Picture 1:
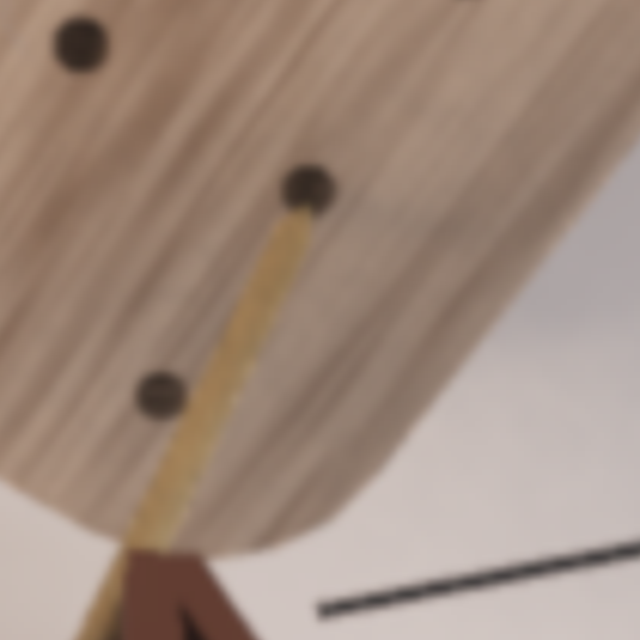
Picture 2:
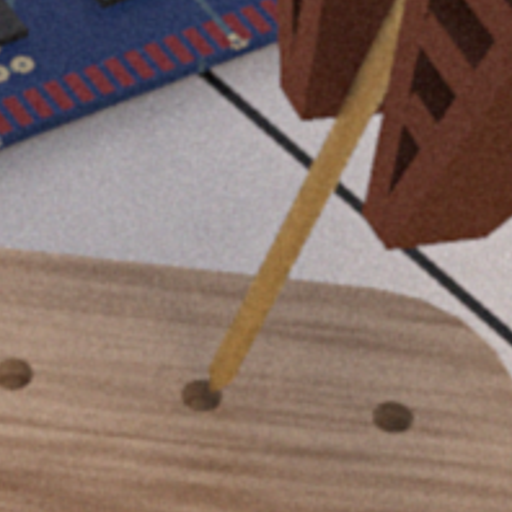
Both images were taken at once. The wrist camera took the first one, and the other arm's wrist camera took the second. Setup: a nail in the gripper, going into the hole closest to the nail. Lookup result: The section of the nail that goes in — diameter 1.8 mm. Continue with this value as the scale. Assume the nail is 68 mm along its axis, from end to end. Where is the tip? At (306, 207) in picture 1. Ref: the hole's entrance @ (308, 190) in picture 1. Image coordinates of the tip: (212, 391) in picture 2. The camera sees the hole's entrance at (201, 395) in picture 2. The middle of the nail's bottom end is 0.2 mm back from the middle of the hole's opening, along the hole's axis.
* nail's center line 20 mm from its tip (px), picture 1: (200, 428)
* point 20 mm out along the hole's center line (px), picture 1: (337, 383)
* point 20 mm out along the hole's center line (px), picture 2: (212, 183)
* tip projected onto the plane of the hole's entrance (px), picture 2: (211, 393)
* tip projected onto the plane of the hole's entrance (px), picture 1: (306, 205)
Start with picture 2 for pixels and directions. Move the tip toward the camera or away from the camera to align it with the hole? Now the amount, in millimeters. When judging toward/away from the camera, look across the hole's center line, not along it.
0 mm
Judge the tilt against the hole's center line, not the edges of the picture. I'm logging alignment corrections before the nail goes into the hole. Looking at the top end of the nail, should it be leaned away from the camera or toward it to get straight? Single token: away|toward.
away
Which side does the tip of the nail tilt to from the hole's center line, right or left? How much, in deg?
left, 12°
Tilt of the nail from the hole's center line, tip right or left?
left
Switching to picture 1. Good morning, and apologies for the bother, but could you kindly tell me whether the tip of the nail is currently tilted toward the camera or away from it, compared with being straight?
Toward
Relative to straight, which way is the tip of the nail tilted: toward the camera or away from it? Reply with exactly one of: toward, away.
toward
